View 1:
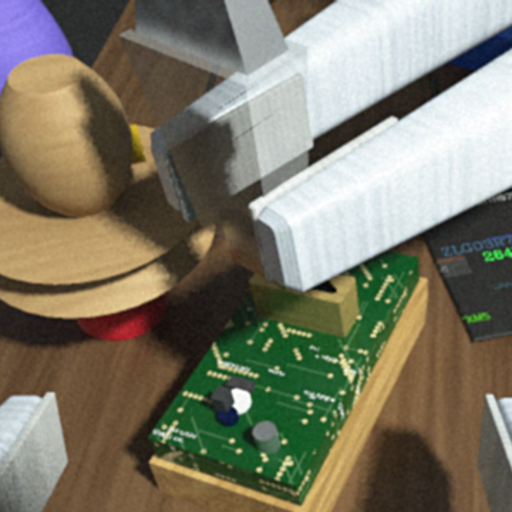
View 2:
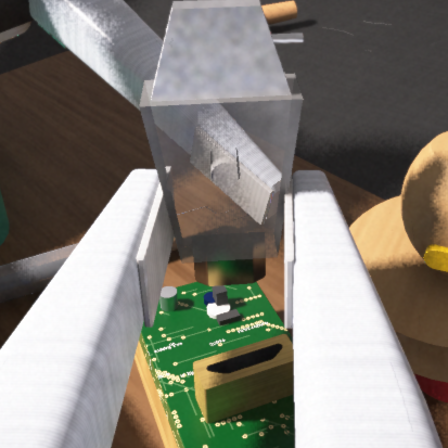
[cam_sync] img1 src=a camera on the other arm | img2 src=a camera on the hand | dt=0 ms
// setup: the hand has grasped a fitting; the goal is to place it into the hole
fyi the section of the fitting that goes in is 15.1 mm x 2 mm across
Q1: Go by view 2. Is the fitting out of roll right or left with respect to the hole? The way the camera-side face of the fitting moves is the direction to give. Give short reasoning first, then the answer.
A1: Across its leading end, its midline runs from [198, 284] to [263, 280]
Matched to the hole, that would run from [200, 290] to [260, 273]
So it's rolled about 18° left
Answer: Left
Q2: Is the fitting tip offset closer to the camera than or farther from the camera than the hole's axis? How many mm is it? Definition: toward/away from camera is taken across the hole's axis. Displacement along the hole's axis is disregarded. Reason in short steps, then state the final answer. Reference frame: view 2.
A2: View 2: leading end at [231, 282], hole at [247, 360]
View 1: leading end at [261, 272], hole at [301, 280]
Let g be the gap along the axis, d the offset away from view 2's camera, and s the offset to the right in view 2
s ≈ -2.8 mm
In view 2 it looks 16.1 mm out along the axis: 0.7 g + 0.71 d + 0.01 s = 16.1
In view 1 it looks 2.9 mm out along the axis: 0.75 g - 0.4 d + 0.52 s = 2.9
Solving: g = 11.7 mm, d = 11.1 mm
Answer: 11.1 mm farther
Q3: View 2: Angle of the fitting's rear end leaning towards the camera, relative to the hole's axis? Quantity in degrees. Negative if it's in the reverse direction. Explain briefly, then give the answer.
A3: If it were straight, the fitting would be seen about 51° from end-on
It's seen about 51° from end-on
Its rear end leans 51 - 51 = 0°
Answer: 0
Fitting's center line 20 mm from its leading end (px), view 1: [241, 183]
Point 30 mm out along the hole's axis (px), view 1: [277, 154]
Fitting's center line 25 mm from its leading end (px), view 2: [225, 181]
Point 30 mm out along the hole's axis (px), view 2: [243, 242]
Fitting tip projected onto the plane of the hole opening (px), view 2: [232, 323]
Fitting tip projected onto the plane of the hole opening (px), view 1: [272, 316]
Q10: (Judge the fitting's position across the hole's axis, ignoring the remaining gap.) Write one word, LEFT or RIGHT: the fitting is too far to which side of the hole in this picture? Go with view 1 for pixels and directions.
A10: LEFT
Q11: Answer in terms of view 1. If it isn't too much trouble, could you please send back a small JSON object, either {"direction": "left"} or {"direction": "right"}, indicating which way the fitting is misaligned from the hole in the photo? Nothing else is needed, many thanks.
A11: {"direction": "left"}
